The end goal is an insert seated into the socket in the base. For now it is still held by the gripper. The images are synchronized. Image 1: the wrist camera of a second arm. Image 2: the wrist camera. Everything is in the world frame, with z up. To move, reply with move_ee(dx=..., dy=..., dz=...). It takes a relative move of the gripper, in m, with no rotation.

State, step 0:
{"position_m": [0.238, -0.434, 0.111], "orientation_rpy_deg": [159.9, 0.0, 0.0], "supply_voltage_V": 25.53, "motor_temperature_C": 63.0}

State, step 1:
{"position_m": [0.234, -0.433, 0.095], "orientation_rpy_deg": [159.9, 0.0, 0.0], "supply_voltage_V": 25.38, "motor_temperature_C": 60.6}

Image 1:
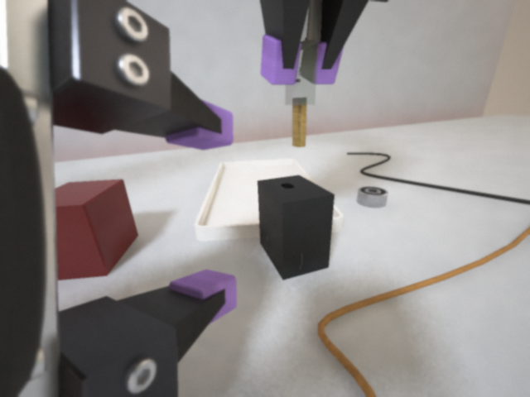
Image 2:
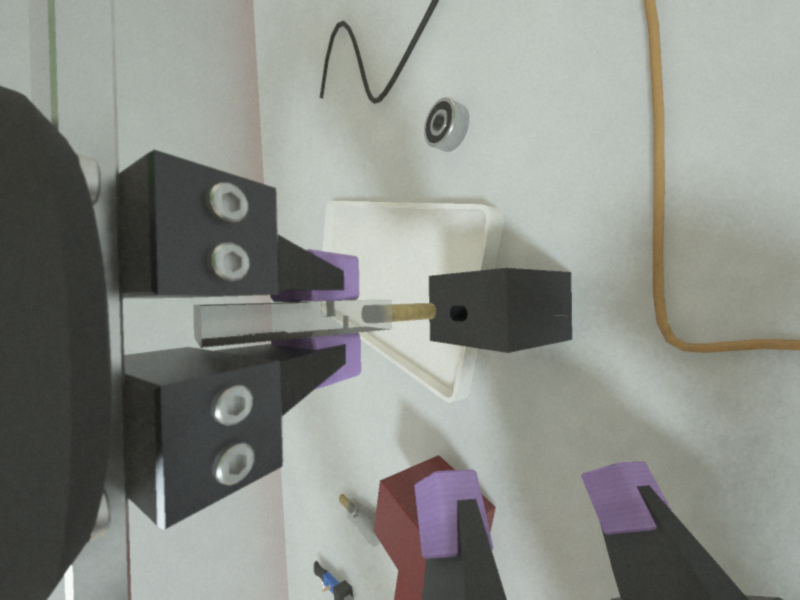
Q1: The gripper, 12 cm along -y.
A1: move_ee(dx=0.000, dy=-0.120, dz=0.000)
